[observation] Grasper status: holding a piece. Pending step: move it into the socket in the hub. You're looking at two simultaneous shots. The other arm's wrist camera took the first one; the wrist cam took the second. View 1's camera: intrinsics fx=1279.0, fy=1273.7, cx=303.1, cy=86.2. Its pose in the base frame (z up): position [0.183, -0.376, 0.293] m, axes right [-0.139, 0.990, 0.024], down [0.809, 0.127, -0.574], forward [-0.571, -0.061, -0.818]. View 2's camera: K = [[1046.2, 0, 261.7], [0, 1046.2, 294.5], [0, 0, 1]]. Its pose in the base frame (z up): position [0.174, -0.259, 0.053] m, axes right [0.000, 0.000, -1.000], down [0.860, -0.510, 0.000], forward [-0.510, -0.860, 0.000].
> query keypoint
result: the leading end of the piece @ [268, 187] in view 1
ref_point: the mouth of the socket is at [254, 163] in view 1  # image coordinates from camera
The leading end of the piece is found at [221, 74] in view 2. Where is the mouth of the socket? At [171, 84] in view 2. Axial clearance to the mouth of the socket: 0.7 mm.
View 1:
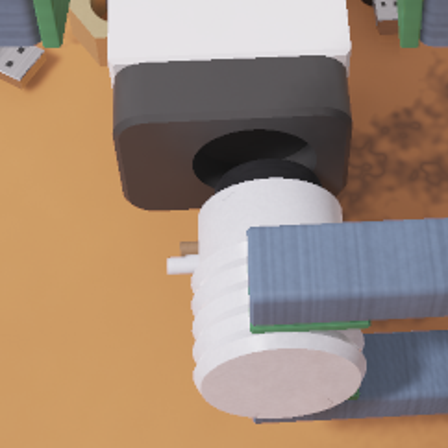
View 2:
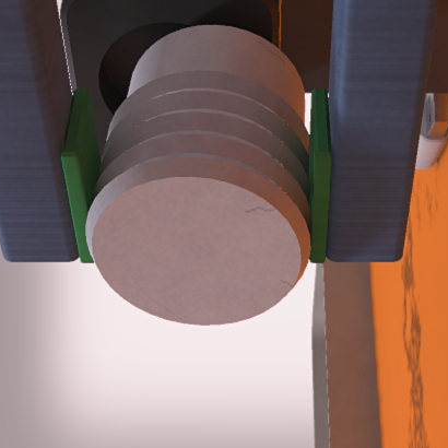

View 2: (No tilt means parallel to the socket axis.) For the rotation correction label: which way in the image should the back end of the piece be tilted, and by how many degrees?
Right, 3°
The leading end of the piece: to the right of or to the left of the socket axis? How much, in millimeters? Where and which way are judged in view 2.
9 mm right
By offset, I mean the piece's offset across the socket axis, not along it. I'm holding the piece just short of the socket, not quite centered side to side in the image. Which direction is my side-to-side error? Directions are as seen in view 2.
Rightward.
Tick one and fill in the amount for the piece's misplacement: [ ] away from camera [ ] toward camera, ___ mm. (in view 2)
Toward camera, 4 mm
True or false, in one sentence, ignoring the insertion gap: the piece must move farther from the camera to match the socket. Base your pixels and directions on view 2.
True, it must move farther from the camera.
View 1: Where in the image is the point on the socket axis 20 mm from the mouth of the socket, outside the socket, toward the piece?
[259, 249]
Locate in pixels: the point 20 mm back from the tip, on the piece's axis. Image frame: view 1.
[273, 270]
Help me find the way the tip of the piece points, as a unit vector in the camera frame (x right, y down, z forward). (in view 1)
[-0.07, -0.79, 0.61]
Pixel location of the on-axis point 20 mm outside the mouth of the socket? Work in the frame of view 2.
[163, 157]
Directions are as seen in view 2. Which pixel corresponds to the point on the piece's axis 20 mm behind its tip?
[211, 147]
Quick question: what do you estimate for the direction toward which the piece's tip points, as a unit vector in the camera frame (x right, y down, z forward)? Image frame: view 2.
[0.05, -0.73, 0.68]
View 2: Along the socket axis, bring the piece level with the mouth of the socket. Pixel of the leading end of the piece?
[221, 72]
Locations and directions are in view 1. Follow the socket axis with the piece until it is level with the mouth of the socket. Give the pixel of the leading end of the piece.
[267, 185]
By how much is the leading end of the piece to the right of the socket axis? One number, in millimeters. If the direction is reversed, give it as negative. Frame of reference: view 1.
+2
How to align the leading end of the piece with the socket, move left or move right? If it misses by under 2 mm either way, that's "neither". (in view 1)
left
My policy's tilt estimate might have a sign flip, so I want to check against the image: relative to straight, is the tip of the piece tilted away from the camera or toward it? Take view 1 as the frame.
The tip is tilted away from the camera.
